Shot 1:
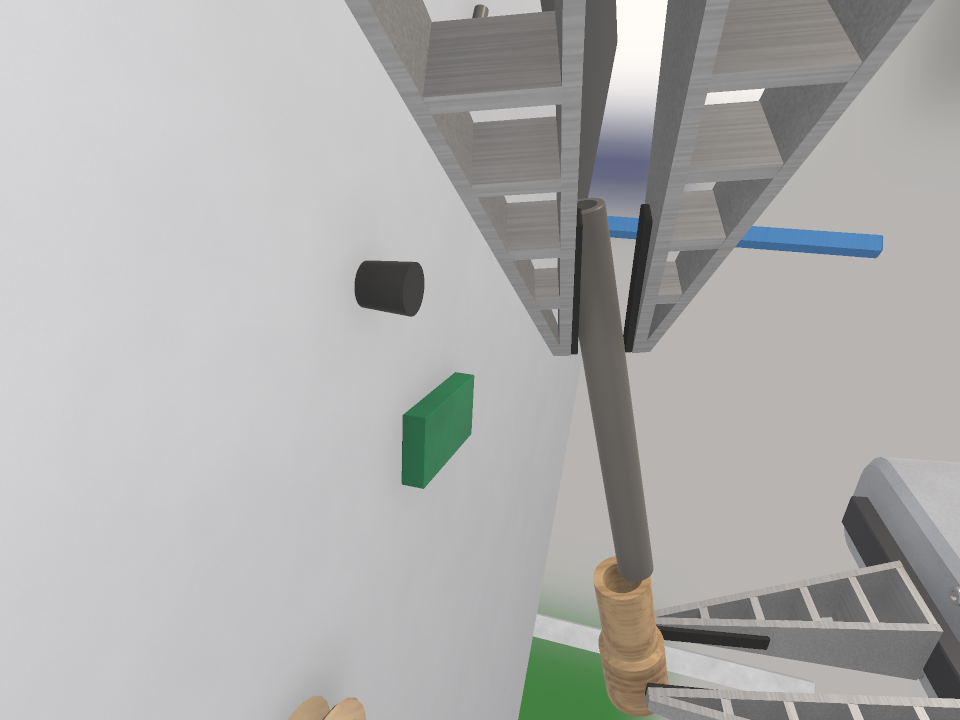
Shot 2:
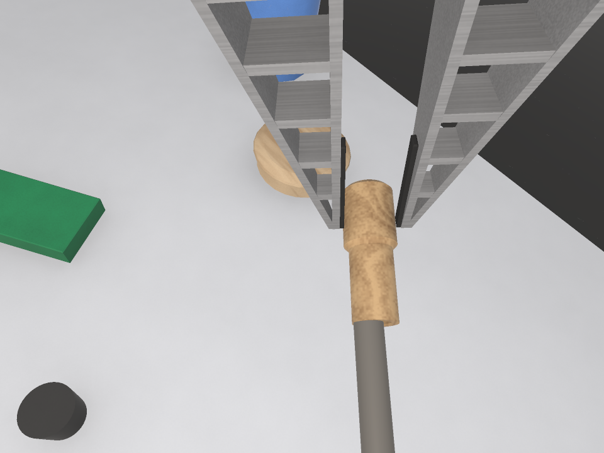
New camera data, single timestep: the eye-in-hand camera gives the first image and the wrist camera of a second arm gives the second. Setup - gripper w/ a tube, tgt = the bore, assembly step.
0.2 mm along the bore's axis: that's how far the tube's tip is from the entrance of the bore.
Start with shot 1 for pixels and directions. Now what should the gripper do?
Shift the tube 4 mm to the left and 2 mm toward the viewer. Then push it straight in.
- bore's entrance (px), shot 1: (621, 576)
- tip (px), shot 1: (635, 567)
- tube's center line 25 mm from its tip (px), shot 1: (623, 489)
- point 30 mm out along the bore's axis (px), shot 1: (607, 480)
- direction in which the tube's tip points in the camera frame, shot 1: [0.22, 0.85, 0.48]
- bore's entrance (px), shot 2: (375, 323)
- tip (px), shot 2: (368, 322)
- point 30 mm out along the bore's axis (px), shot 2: (383, 440)
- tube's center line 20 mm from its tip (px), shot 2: (374, 399)
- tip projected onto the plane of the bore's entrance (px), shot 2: (368, 321)
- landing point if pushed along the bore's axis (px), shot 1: (635, 568)

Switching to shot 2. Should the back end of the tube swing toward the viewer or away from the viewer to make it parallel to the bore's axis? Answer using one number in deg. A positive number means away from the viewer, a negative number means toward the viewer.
-1
